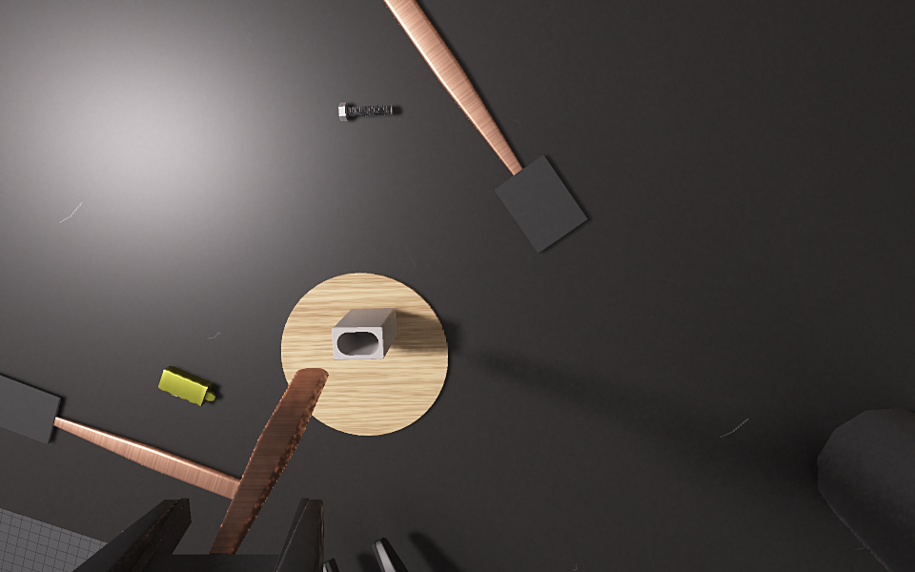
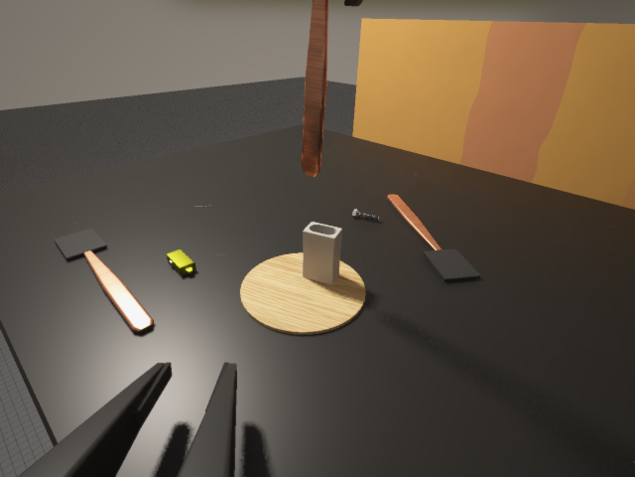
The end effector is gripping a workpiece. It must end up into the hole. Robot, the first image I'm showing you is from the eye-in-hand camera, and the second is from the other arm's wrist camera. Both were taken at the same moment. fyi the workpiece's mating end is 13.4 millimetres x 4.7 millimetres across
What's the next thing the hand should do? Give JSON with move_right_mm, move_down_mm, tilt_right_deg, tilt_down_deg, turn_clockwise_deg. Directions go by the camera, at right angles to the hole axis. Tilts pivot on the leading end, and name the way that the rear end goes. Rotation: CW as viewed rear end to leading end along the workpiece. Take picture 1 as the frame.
{"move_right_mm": 10.2, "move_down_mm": -0.8, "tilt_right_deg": -4, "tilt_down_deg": -4, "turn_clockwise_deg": -3}
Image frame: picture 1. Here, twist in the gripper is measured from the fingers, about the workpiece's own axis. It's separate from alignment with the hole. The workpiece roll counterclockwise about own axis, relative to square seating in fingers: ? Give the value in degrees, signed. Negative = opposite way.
0
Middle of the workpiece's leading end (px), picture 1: (314, 371)
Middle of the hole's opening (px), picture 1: (357, 343)
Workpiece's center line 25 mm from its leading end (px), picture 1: (301, 396)
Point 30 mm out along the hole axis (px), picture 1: (343, 363)
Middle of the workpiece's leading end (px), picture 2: (310, 174)
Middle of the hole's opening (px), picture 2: (322, 229)
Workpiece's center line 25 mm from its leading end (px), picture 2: (312, 138)
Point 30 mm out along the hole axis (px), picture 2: (324, 190)
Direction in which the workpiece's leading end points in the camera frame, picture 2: [-0.06, 0.80, 0.60]
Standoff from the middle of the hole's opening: 39.1 mm
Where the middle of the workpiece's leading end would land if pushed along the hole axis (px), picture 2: (309, 226)
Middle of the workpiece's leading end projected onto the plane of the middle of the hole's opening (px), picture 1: (336, 344)
